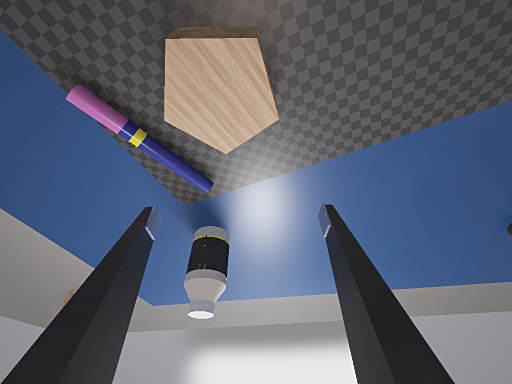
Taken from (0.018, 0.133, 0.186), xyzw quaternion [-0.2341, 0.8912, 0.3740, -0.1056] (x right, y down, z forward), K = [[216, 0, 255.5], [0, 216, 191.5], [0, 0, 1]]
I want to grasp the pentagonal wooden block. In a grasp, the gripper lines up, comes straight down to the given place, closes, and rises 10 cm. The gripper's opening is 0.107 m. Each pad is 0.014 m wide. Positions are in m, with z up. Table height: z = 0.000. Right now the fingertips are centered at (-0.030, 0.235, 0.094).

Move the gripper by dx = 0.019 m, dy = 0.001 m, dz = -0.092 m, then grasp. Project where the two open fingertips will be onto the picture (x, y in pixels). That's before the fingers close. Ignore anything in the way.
(168, 129) and (282, 128)

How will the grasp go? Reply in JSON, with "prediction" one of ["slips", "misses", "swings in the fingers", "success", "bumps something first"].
{"prediction": "slips"}
